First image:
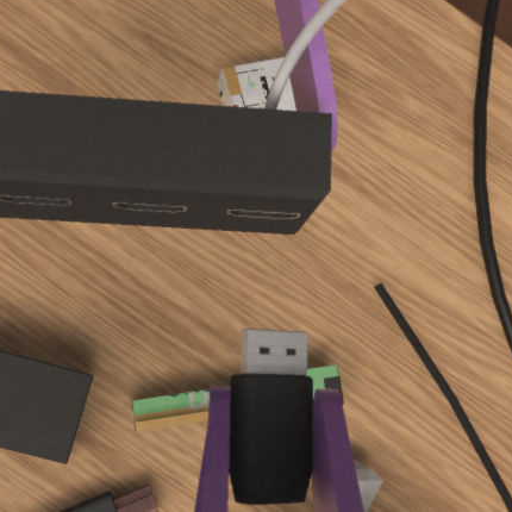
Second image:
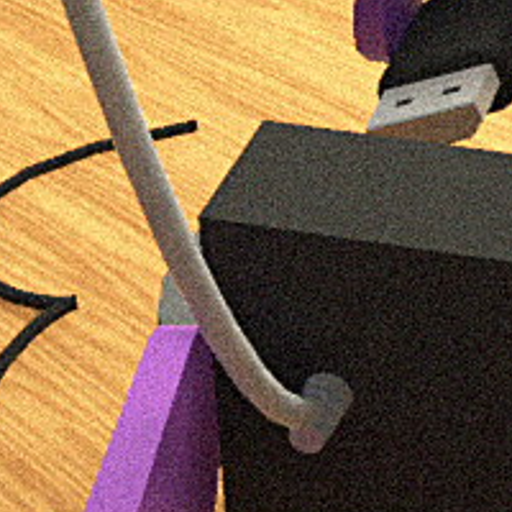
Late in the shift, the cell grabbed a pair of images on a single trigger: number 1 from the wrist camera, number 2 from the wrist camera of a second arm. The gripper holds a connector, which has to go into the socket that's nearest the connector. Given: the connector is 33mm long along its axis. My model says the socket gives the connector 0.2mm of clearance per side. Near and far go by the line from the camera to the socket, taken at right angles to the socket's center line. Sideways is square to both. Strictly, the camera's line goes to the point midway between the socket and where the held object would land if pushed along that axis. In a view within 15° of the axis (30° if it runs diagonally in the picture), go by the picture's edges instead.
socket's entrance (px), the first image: [263, 214]
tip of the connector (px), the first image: [272, 330]
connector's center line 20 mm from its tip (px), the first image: [271, 432]
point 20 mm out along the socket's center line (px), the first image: [259, 308]
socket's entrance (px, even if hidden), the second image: [385, 275]
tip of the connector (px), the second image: [425, 132]
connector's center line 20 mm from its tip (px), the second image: [467, 46]
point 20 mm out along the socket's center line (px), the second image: [439, 164]
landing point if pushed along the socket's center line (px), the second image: [358, 264]
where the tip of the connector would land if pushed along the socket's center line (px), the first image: [276, 214]

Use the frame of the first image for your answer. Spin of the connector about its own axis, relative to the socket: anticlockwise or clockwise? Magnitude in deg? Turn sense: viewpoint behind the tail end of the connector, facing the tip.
23° clockwise

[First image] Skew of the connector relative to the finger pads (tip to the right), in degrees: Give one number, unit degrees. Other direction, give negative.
0

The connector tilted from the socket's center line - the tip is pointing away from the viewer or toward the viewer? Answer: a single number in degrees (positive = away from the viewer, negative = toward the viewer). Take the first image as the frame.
-1

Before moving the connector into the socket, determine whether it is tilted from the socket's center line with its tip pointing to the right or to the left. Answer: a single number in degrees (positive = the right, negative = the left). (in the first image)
-1

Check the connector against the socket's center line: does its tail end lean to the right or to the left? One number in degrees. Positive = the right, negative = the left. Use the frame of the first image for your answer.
+1
